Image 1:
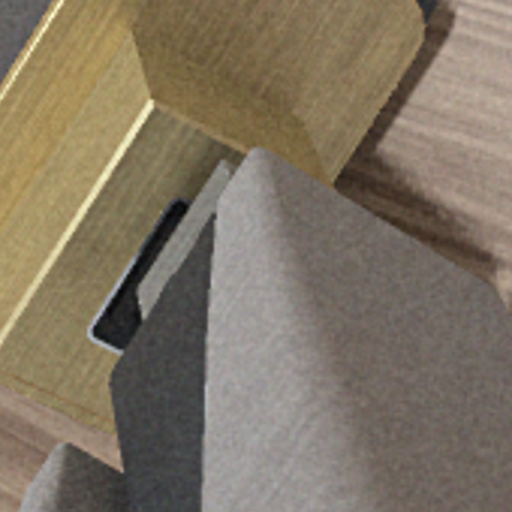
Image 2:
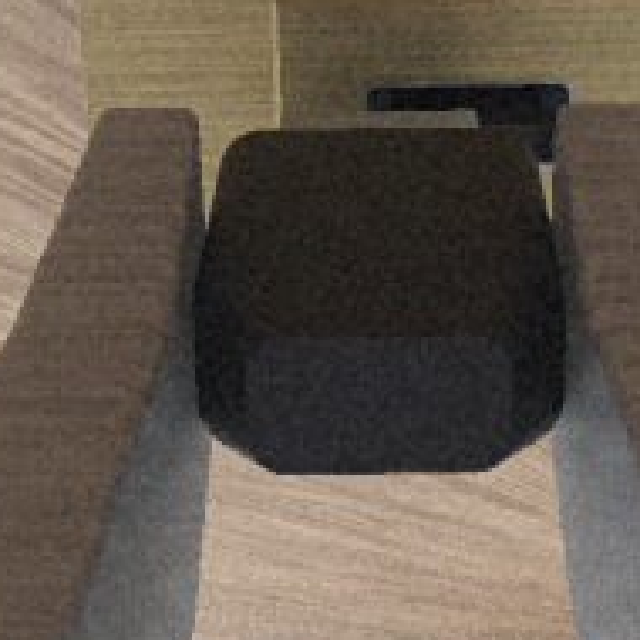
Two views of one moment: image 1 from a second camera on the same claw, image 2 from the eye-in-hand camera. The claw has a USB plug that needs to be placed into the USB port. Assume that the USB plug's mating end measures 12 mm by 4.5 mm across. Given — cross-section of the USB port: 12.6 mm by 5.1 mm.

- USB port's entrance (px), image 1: (161, 280)
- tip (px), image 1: (203, 237)
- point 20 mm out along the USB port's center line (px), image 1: (196, 422)
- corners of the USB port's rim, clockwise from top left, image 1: (176, 197), (234, 226), (146, 362), (87, 334)
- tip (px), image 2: (379, 145)
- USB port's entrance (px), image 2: (468, 125)
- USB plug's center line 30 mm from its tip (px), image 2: (380, 335)
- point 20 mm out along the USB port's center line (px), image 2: (483, 235)
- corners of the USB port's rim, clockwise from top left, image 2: (366, 87), (569, 84), (568, 162), (368, 166)
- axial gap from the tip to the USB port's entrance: 3 mm
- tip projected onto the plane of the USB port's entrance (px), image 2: (378, 130)
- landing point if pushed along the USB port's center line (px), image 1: (198, 218)

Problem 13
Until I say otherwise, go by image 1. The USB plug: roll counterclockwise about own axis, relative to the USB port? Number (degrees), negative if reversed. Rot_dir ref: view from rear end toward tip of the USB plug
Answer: 0

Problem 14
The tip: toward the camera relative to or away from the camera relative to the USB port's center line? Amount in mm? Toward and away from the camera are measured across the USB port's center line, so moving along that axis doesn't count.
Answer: toward, 4 mm

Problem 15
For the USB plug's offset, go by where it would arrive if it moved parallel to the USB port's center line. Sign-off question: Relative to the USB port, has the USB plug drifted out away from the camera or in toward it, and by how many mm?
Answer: In toward the camera, 4 mm
